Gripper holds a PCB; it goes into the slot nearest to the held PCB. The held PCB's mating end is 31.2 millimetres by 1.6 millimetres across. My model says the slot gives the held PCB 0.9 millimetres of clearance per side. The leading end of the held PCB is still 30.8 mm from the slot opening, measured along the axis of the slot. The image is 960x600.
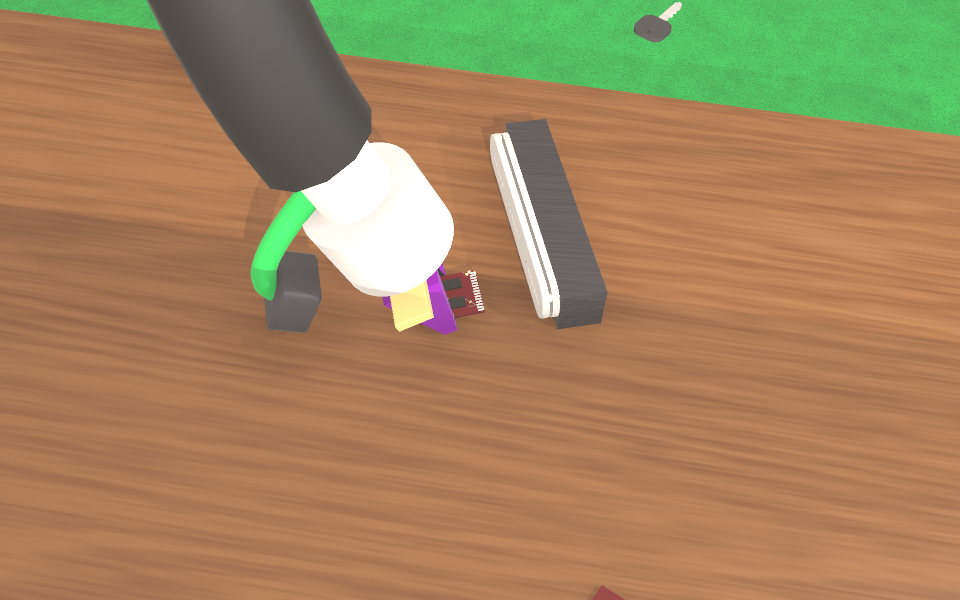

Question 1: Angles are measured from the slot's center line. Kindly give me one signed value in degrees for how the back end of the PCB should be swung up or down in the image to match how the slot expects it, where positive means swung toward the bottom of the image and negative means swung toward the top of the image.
-3°
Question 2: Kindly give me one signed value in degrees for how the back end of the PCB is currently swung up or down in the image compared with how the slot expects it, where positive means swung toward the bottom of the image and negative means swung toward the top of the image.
+3°
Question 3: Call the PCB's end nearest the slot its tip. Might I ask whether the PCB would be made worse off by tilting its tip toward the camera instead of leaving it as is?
Yes
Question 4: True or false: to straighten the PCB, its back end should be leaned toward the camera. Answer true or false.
true
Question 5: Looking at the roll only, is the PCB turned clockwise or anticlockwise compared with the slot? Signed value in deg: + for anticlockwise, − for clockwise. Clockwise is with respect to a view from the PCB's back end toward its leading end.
-1
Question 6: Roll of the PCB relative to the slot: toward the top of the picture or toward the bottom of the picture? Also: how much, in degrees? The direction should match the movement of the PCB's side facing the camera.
1° down
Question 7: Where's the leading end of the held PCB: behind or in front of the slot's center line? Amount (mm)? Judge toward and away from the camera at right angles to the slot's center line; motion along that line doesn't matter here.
Unclear from this view: somewhere between 2.0 mm in front and 10.0 mm behind. I'd look again from closer, or from another side.
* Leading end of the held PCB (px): (480, 290)
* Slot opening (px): (531, 281)
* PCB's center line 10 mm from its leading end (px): (463, 293)
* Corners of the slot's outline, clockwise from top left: (525, 259), (538, 301), (538, 305), (525, 262)
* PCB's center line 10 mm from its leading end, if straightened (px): (463, 292)
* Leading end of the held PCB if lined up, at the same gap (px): (480, 288)
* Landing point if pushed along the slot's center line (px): (530, 283)
